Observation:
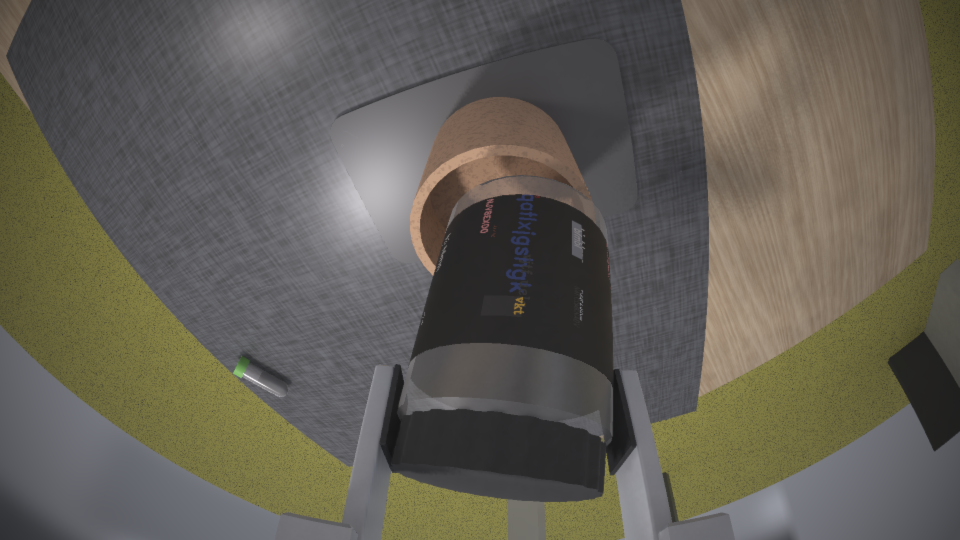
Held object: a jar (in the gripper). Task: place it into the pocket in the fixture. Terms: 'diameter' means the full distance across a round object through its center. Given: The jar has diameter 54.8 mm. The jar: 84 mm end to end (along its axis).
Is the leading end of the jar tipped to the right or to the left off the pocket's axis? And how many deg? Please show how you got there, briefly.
Leading end at [527, 233]
50 mm back along its center line: [512, 366]
If it were straight, that would be at [540, 345]
The difference has a component of 29.7 px to the left
At about 3.8 px/mm, that's 29.7 / 3.8 = 7.8 mm
Its rear end leans asin(7.8 / 50) = 9° that way, so its leading end points to the right
Answer: right, 9°

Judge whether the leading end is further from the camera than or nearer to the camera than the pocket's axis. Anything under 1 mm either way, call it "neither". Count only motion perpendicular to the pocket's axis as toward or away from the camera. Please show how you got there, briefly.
Leading end at [527, 233], pocket at [503, 233]
Gap along the axis ≈ 8.4 mm
Pushed straight in, it lands at [526, 221]
Its miss has a component of 10.1 px nearer to the camera
Scale that way ≈ 2.27 px/mm
Offset = 10.1 / 2.27 = 4.4 mm
Answer: nearer

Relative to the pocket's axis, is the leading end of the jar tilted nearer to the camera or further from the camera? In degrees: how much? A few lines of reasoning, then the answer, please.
If it were straight, the jar would be seen about 34° from end-on
It's seen about 47° from end-on
Its rear end leans 47 - 34 = 13° further from the camera, so its leading end points nearer to the camera
Answer: nearer, 13°

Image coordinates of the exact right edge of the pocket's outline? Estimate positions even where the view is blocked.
[585, 226]

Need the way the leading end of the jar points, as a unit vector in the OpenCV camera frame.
[0.16, -0.78, 0.61]

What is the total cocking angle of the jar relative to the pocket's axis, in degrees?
15°
